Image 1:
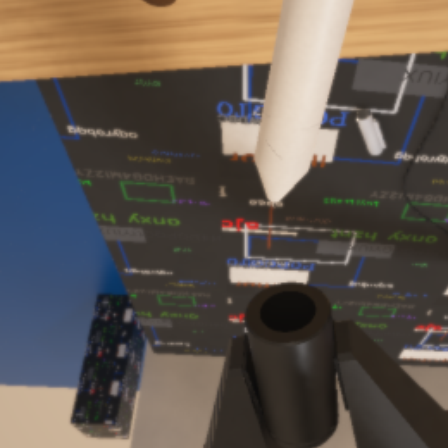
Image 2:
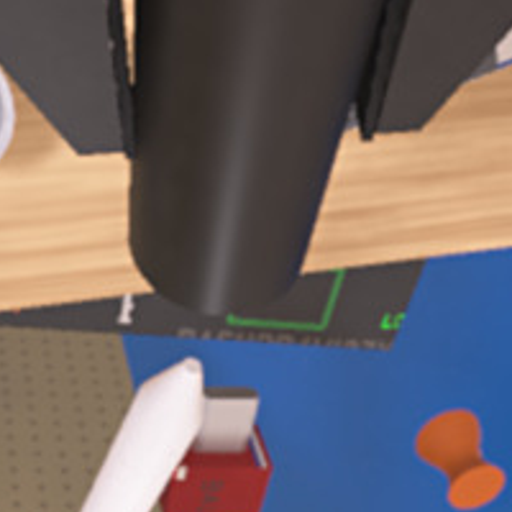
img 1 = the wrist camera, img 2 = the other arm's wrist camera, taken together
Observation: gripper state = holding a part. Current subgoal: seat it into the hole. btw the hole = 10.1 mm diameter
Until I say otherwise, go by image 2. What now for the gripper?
Tilt the part's rear end 14° right and 10° farther from the camera, pivoting on its leading end. Move the part 2.4 mm closer to the camera. Then guide it straight in.

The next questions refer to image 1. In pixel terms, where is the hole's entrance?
x=287, y=310

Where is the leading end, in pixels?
x=273, y=197

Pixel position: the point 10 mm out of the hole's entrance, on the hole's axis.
x=282, y=269

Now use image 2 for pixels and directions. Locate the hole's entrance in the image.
x=217, y=242

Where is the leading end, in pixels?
x=192, y=366

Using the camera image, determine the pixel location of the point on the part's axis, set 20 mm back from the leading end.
x=140, y=462

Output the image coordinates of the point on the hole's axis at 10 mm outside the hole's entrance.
x=205, y=312

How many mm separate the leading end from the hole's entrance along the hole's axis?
23.2 mm

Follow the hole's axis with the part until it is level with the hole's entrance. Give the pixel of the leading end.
x=215, y=219

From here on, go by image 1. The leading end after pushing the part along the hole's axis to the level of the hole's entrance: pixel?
x=287, y=300

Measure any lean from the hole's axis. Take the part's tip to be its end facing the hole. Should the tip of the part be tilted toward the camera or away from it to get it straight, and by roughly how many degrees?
Toward the camera, 8°

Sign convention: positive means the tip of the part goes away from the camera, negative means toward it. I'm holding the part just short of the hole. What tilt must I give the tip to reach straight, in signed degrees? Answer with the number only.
-8
